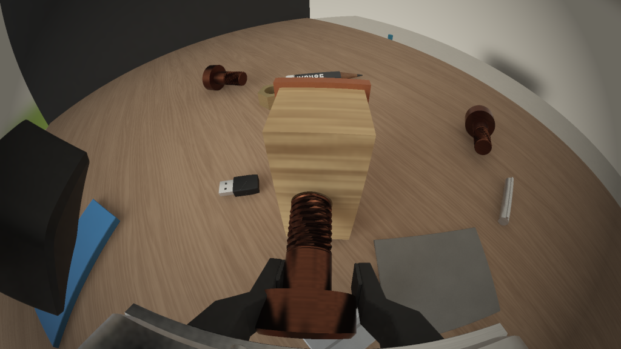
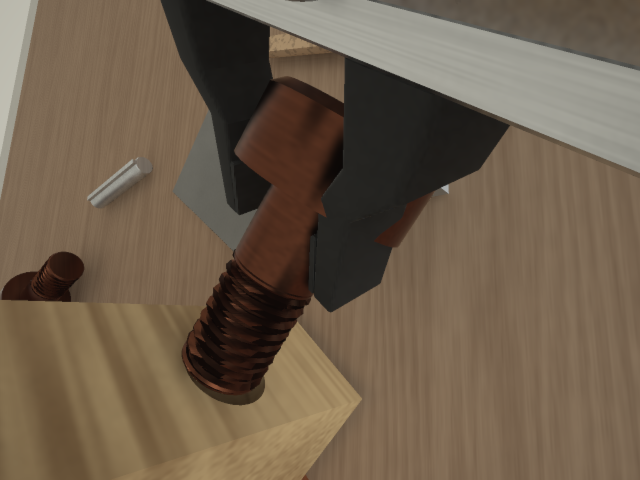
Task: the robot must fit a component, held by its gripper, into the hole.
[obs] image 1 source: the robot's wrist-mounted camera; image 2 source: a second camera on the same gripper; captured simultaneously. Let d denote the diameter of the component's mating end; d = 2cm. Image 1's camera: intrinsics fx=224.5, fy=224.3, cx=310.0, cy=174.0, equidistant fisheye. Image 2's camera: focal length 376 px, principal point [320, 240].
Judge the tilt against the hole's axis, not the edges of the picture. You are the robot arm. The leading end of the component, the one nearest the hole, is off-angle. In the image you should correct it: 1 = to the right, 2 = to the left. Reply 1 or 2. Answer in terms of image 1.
1
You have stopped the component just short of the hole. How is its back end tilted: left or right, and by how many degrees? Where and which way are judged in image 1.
Right, 2°
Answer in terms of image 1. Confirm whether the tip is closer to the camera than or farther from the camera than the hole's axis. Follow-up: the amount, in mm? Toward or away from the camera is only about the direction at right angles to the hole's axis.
2.7 mm closer
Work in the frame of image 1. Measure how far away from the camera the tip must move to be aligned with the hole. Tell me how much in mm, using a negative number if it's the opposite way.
2.7
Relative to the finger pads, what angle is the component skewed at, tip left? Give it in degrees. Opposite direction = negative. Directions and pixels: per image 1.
2
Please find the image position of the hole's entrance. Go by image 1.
[311, 204]
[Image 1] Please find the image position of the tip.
[311, 204]
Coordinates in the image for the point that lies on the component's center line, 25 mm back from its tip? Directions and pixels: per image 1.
[309, 252]
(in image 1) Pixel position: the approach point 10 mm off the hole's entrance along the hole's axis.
[310, 221]
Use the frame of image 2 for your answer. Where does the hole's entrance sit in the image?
[226, 369]
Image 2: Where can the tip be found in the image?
[221, 364]
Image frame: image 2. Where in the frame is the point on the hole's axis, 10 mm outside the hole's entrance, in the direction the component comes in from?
[246, 337]
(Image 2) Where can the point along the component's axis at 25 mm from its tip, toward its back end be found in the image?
[272, 276]
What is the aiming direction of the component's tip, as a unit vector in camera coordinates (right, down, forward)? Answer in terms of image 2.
[-0.50, 0.84, 0.22]
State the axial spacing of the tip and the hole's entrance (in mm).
1.9
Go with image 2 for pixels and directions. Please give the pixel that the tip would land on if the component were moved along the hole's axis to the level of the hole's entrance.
[217, 370]
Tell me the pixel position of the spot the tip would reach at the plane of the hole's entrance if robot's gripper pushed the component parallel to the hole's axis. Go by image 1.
[311, 200]
